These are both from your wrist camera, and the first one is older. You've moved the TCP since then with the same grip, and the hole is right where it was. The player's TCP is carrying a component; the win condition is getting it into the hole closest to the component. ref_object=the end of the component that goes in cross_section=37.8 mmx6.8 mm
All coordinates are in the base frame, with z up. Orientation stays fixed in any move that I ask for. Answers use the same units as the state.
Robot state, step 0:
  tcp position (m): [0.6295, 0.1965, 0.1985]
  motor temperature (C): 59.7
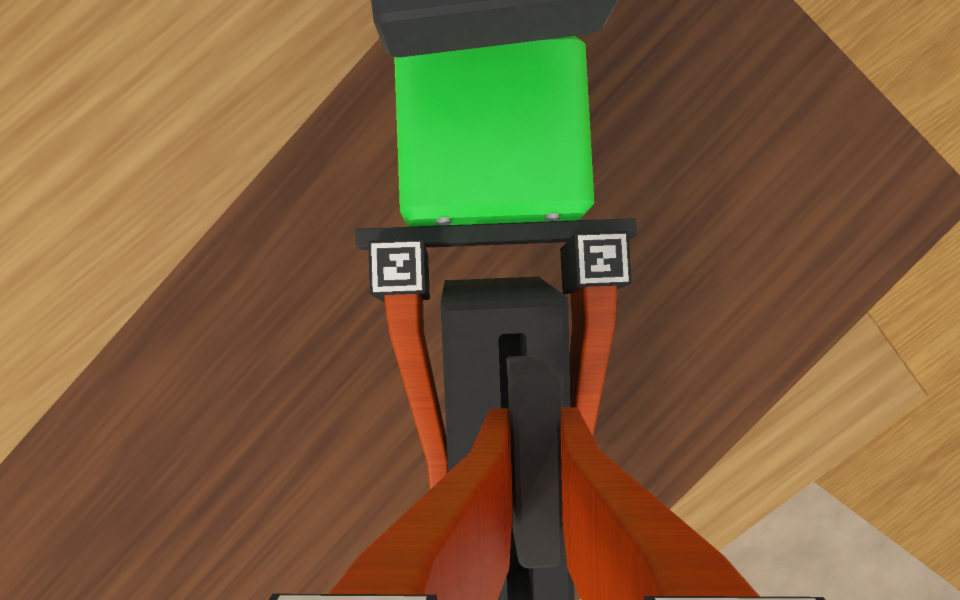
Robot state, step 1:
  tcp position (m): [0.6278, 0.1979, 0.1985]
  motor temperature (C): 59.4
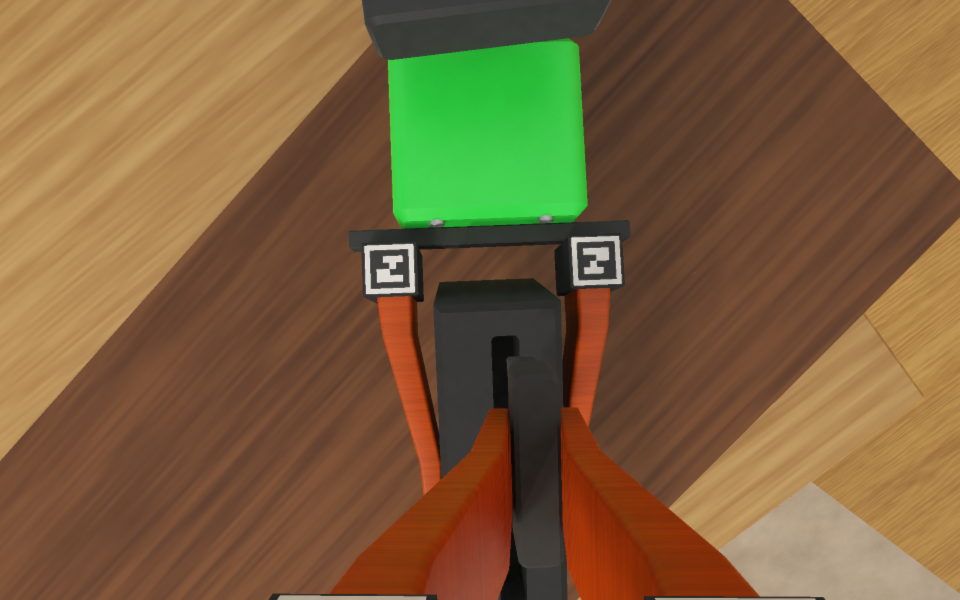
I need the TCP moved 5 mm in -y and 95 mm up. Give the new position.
[0.6278, 0.1929, 0.2935]
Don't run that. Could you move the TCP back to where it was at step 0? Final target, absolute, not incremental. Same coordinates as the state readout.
[0.6295, 0.1965, 0.1985]
